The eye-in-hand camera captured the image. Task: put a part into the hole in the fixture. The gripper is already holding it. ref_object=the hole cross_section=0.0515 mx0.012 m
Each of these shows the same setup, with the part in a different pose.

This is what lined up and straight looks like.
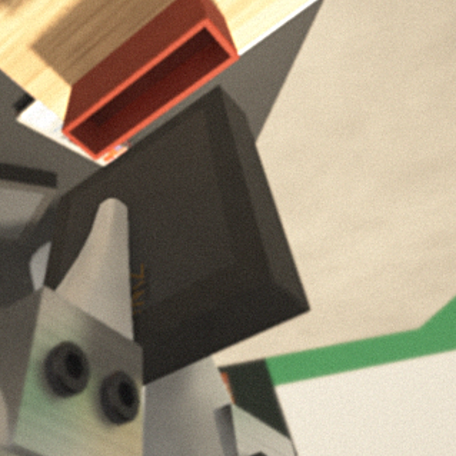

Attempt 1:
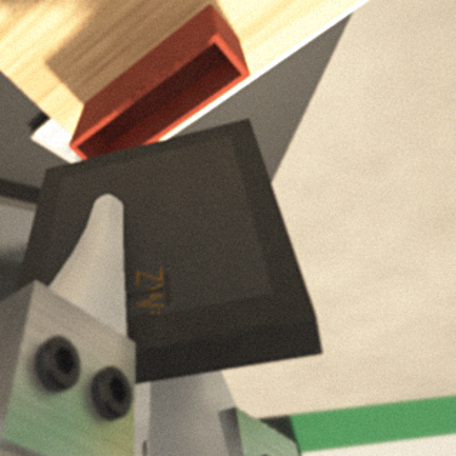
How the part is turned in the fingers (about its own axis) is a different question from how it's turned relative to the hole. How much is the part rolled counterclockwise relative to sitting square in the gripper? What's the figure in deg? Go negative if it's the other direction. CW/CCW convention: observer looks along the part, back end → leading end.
-24.1

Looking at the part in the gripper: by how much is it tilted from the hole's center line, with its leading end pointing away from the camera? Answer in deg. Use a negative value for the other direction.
-4.5
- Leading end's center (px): [149, 159]
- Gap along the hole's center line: 23.3 mm

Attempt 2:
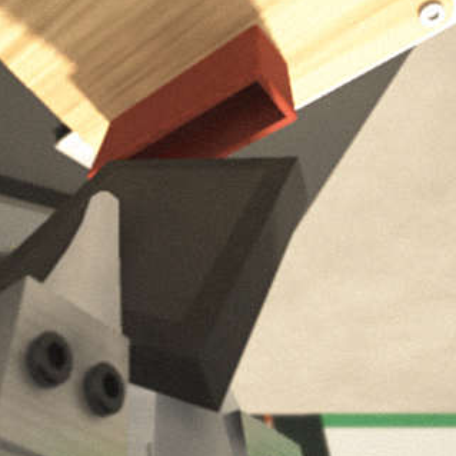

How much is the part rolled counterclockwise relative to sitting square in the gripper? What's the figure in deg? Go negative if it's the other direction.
-15.1

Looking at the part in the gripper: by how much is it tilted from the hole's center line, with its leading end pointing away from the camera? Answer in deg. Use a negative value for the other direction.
0.4
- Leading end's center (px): [197, 176]
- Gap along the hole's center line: 8.3 mm

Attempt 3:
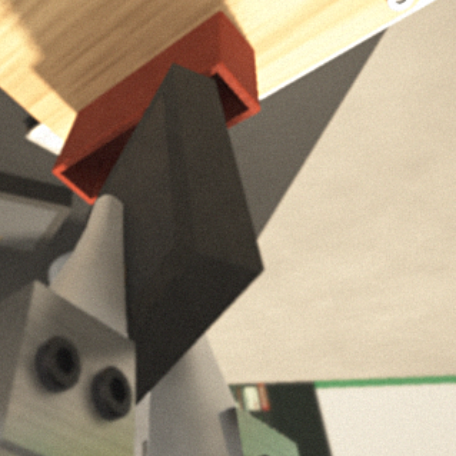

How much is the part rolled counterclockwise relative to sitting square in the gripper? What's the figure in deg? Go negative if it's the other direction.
23.6

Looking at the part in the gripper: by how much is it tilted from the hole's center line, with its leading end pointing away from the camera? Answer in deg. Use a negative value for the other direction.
3.7
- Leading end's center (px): [143, 154]
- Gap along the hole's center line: 3.7 mm

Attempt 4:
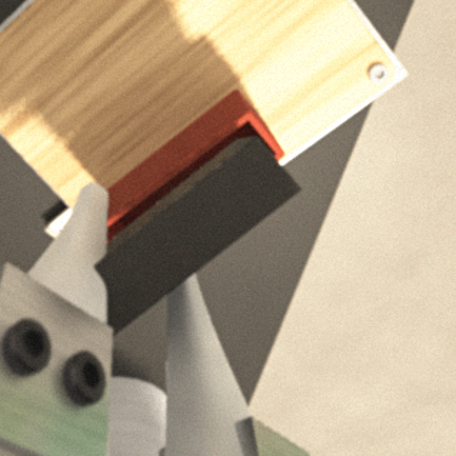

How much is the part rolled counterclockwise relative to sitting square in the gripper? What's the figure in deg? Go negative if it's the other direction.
-6.1

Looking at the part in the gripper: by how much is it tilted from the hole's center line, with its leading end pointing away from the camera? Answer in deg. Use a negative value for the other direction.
19.0
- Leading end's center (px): [171, 216]
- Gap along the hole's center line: 9.4 mm

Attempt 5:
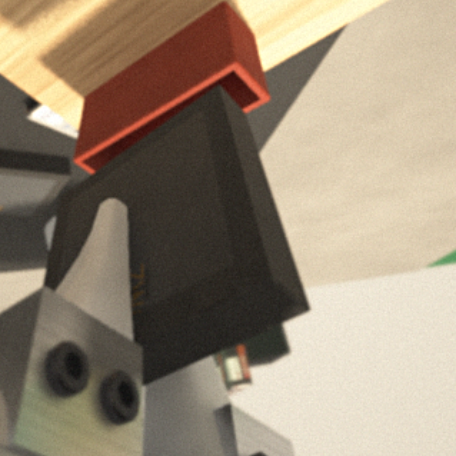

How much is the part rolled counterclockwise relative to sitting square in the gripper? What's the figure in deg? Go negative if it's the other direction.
0.0

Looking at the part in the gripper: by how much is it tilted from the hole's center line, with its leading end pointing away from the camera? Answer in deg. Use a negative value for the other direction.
10.3
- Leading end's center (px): [146, 156]
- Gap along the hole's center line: 12.6 mm

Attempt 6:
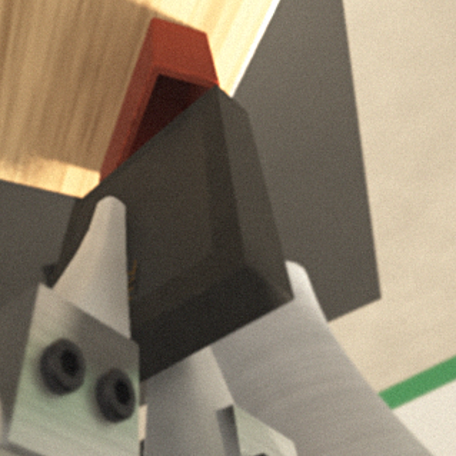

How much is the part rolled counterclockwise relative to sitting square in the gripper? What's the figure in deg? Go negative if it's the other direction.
5.7

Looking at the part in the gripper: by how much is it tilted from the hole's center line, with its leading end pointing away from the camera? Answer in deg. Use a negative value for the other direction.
2.2
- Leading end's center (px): [153, 161]
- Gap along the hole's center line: 1.1 mm
